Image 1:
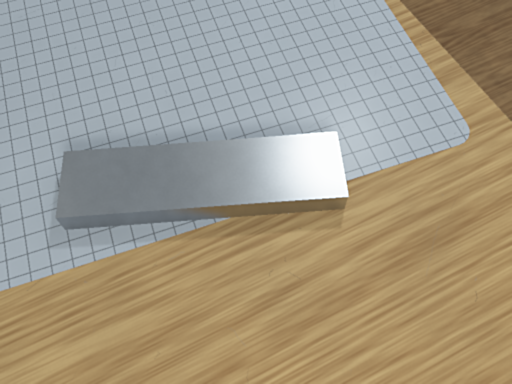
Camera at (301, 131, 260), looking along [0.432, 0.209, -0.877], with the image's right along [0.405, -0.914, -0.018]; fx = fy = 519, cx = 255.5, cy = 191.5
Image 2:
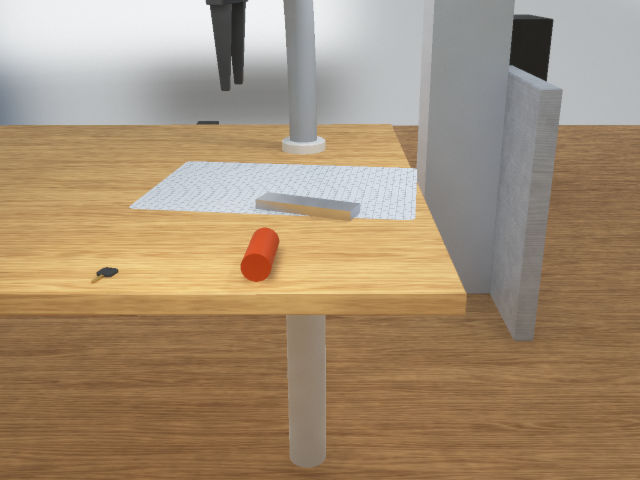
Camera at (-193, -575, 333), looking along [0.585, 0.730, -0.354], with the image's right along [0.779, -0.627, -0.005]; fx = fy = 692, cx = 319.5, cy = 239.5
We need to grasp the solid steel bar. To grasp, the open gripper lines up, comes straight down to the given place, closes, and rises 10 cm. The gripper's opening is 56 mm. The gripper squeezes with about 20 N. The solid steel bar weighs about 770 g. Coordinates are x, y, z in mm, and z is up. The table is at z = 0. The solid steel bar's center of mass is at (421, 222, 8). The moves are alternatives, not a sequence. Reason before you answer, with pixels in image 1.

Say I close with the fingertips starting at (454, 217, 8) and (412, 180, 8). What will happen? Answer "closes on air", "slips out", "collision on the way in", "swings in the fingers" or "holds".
Open fingertips: (236, 137) and (265, 219)
Their height above the table: 8 mm
Way in: clear.
The fingers overlap it by 7 mm from their tips.
Width at the pads: 45 mm
Once gripped, the pads press on it about 15° from head-on.
Weight: about 770 g
Center of mass: (203, 180), 26 mm horizontally from the middle of where it's gripped
That's more twist than the pads can resist.
Answer: swings in the fingers

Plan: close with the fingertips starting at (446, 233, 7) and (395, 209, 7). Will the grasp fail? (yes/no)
Open fingertips: (205, 140) and (201, 226)
Their height above the table: 7 mm
Way in: clear.
The fingers overlap it by 8 mm from their tips.
Width at the pads: 42 mm
Once gripped, the pads press on it head-on.
Weight: about 770 g
Center of mass: (203, 180), 1 mm horizontally from the middle of where it's gripped
The pads can hold that.
Answer: no

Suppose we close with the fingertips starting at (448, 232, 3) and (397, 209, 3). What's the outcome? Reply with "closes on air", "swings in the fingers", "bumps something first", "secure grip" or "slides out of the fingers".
Open fingertips: (208, 142) and (204, 227)
Their height above the table: 3 mm
Way in: clear.
The fingers overlap it by 12 mm from their tips.
Width at the pads: 42 mm
Once gripped, the pads press on it head-on.
Weight: about 770 g
Center of mass: (203, 180), 2 mm horizontally from the middle of where it's gripped
The pads can hold that.
Answer: secure grip
